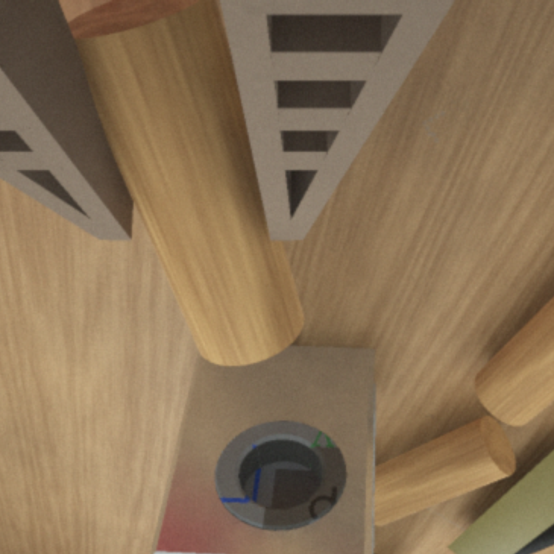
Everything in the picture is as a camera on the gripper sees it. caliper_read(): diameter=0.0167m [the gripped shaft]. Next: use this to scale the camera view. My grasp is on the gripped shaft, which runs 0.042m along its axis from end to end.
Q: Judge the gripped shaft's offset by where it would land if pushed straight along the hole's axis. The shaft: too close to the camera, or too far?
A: Too close
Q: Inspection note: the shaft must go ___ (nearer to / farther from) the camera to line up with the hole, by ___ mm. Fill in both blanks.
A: Farther from, 2.0 mm
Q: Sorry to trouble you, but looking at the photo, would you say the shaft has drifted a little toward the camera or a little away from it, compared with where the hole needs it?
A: toward
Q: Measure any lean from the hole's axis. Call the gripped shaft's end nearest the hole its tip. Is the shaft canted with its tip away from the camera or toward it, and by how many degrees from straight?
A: Tip toward the camera, 8°
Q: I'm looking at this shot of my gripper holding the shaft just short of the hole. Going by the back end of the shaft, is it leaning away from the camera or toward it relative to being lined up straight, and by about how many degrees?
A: Away from the camera, 8°
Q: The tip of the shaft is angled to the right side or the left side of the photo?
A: It is angled to the right side.
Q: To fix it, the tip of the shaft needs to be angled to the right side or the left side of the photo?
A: It needs to be angled to the left side.
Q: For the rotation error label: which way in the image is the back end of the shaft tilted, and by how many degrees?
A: Left, 11°
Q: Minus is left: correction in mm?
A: 2.7 mm
